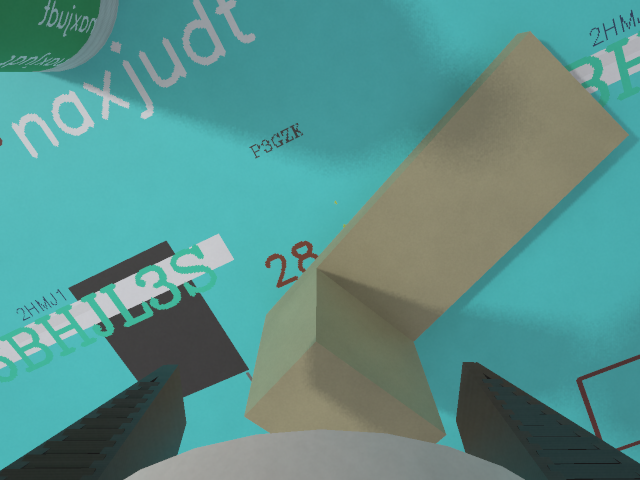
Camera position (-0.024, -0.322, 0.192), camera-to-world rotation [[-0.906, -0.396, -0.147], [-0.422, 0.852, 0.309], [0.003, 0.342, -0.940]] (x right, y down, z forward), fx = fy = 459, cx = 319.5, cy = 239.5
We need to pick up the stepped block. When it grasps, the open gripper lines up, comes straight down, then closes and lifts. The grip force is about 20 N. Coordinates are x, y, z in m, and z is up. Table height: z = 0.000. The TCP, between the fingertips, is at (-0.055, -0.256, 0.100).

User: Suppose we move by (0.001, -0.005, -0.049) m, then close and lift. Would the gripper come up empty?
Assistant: Yes.
